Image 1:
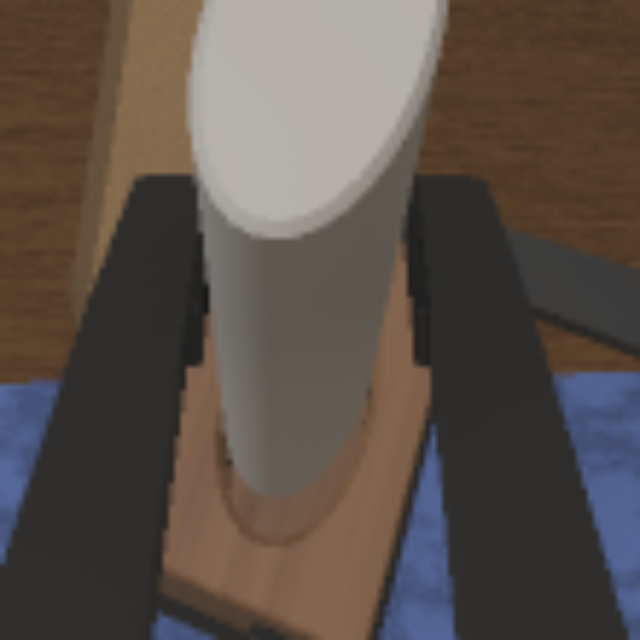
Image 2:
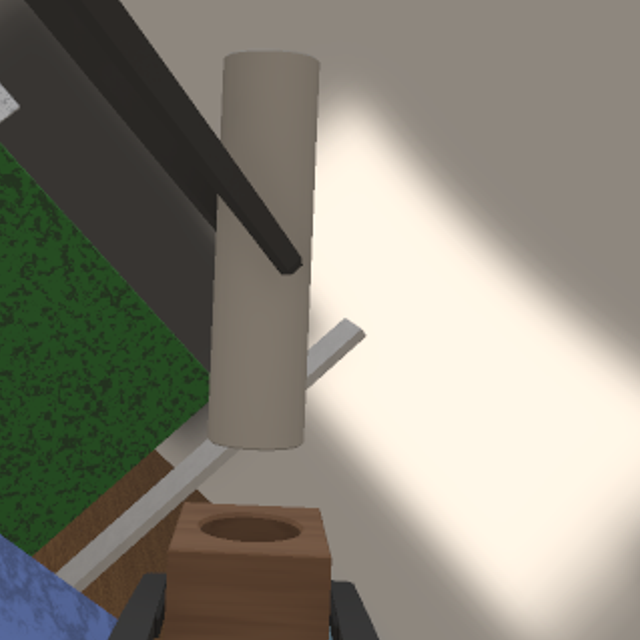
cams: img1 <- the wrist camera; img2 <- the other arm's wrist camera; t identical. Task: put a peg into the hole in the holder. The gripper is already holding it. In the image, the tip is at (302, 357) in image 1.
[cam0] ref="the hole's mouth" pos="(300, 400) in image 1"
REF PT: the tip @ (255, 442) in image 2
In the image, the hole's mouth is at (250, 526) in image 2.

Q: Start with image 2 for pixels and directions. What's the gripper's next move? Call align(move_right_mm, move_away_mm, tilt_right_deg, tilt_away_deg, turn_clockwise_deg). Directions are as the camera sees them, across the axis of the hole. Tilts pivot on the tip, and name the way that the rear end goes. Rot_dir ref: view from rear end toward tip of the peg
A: align(-0.3, 0.0, 0, 0, 0)
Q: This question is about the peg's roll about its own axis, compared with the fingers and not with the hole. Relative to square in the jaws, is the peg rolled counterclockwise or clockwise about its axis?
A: clockwise
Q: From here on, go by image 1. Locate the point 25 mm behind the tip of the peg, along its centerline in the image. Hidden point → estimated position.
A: (306, 297)
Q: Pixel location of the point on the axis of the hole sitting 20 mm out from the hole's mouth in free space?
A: (301, 361)
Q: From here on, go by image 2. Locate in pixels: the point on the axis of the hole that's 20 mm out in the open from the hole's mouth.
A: (254, 444)
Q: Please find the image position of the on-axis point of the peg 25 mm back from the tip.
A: (259, 340)
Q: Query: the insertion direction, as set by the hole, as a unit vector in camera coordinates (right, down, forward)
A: [-0.04, 1.00, -0.01]
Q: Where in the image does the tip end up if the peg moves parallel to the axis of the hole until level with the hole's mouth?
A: (251, 526)
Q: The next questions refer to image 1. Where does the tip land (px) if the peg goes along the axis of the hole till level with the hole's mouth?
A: (301, 397)
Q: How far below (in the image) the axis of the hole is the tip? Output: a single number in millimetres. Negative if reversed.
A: -0.3
